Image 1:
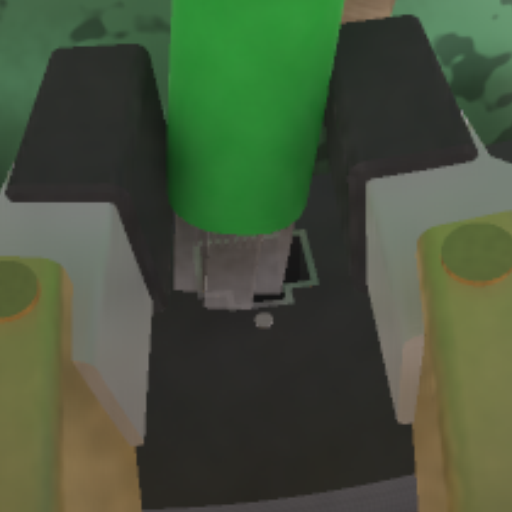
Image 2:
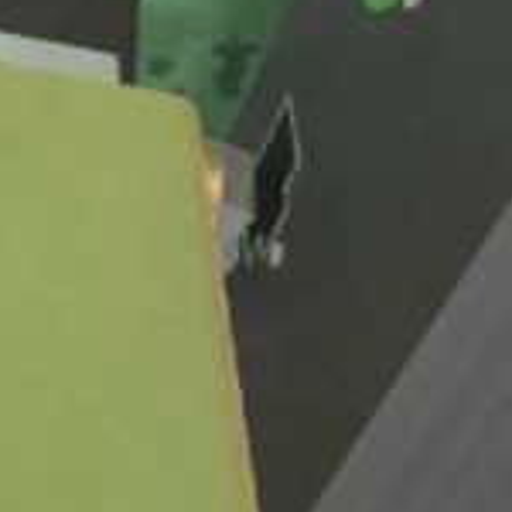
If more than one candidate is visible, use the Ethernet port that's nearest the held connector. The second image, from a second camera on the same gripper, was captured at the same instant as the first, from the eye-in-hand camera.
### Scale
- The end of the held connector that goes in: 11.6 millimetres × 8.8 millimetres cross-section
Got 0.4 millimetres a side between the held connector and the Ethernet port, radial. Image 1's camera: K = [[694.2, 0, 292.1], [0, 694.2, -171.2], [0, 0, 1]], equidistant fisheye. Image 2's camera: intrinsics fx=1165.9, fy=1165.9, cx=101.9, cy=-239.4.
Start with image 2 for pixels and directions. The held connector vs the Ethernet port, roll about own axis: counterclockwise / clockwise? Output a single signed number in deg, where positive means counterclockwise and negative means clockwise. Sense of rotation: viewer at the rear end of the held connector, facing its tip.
-4.7
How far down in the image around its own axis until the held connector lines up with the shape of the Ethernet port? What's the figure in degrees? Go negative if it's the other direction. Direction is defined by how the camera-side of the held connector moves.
-4.7
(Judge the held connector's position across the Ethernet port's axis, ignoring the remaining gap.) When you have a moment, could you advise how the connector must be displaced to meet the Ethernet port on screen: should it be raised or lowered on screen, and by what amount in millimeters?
Raised, 4.6 mm
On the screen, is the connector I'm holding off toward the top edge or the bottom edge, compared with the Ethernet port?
bottom
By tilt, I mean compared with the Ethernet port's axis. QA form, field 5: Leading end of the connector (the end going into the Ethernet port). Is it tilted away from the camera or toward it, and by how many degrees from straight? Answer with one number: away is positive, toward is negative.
5.2°
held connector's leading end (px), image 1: (226, 271)
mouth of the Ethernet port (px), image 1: (253, 263)
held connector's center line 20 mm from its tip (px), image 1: (239, 148)
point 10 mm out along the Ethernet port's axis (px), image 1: (249, 211)
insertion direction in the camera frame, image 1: [0.01, 0.95, 0.30]
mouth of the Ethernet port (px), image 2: (268, 178)
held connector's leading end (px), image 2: (226, 221)
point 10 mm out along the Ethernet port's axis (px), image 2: (166, 152)
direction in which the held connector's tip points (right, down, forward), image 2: [0.91, 0.38, 0.15]
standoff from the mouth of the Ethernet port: 3.2 mm
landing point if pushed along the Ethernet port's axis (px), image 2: (259, 229)
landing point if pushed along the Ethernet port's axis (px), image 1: (228, 286)
